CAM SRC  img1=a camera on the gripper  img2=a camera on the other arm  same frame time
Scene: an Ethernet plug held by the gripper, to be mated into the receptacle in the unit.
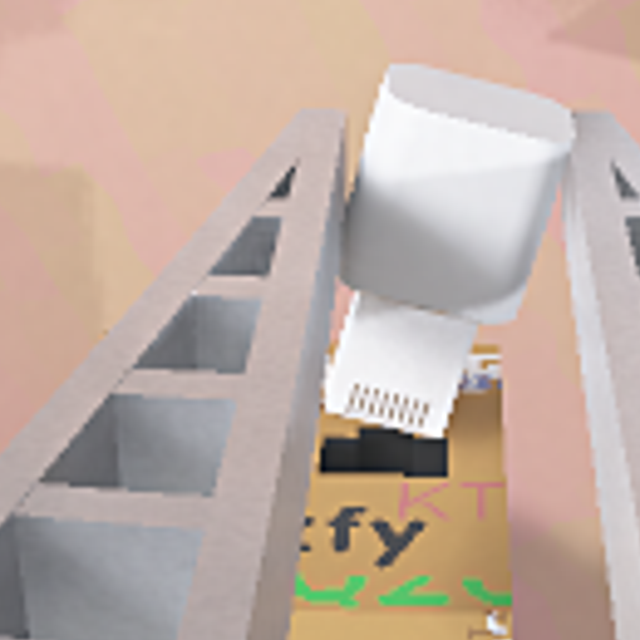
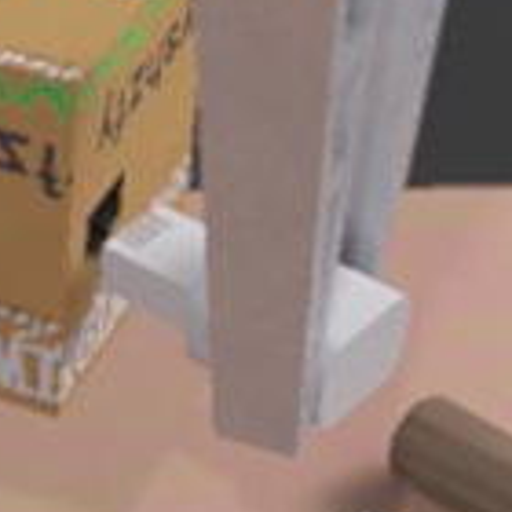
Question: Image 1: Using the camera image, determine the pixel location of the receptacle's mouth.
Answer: [383, 456]
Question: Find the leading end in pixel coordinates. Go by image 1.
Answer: [383, 409]
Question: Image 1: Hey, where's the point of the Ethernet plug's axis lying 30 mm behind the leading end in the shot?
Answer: [466, 147]
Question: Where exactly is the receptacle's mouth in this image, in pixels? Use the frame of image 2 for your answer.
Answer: [104, 216]
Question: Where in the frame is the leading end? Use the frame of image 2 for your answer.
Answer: [129, 245]
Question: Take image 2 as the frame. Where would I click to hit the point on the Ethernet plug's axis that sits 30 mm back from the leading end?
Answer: [330, 345]
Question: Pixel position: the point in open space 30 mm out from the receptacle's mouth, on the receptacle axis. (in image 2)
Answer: [335, 281]
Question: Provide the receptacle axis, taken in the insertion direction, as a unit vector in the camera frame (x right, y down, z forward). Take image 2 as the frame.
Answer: [-0.89, -0.28, 0.37]
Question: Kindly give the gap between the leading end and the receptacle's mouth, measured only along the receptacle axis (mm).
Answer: 3.5 mm
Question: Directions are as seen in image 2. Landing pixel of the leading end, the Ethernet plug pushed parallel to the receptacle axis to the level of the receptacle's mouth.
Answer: [103, 237]
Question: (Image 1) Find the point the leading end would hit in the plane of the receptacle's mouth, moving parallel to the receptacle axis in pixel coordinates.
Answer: [383, 439]
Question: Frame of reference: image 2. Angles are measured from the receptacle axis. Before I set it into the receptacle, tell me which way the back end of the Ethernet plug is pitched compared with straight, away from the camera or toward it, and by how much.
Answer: Toward the camera by 12°
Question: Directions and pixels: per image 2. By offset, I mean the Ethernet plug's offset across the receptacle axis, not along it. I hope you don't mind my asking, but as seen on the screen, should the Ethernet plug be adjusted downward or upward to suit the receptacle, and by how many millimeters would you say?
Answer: Upward, 2.6 mm
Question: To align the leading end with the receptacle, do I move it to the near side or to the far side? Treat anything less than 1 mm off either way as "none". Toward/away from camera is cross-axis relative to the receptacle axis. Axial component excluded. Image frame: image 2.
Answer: Near side
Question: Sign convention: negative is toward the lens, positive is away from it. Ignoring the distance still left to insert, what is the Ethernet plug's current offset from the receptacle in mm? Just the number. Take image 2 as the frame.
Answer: 2.2
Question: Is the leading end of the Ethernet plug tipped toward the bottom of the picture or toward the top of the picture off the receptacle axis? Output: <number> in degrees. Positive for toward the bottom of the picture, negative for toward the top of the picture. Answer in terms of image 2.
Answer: -9
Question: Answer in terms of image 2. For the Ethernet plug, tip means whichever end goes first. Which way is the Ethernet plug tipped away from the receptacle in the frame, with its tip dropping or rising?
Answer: rising
